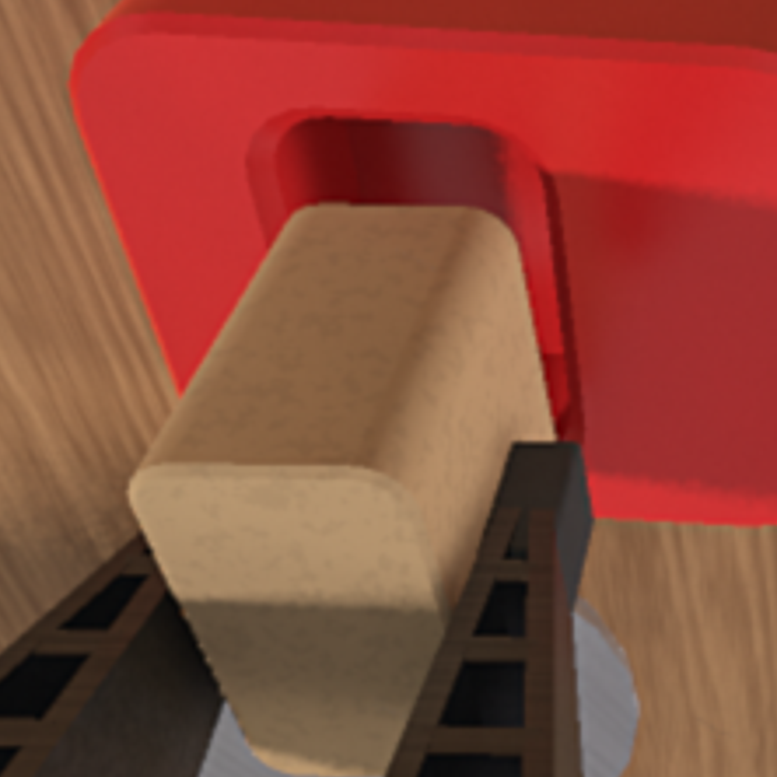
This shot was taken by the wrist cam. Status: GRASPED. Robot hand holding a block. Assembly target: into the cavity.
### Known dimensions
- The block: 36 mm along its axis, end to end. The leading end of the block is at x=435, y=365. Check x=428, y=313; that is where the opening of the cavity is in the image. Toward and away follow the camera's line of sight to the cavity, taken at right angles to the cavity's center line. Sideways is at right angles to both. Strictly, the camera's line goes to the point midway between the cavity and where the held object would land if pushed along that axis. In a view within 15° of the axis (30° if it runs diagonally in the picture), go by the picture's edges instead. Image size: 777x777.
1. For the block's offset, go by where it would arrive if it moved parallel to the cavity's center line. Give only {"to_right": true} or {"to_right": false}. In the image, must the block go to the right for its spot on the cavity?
{"to_right": false}

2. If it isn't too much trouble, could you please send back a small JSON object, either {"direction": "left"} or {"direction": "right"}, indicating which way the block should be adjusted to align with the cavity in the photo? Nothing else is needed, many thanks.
{"direction": "left"}

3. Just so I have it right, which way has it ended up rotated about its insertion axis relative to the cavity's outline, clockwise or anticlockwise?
Anticlockwise

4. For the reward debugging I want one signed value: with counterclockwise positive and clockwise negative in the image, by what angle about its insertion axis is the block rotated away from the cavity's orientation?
3°

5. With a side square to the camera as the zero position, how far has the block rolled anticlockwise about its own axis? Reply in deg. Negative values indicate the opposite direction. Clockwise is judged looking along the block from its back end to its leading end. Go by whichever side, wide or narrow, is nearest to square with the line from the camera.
28
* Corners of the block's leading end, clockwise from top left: x=285, y=207, x=505, y=209, x=562, y=498, x=377, y=495
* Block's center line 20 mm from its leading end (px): x=380, y=504
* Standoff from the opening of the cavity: 8.2 mm
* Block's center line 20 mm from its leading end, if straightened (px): x=377, y=505
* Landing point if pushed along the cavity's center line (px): x=456, y=316
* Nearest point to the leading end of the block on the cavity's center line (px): x=406, y=362
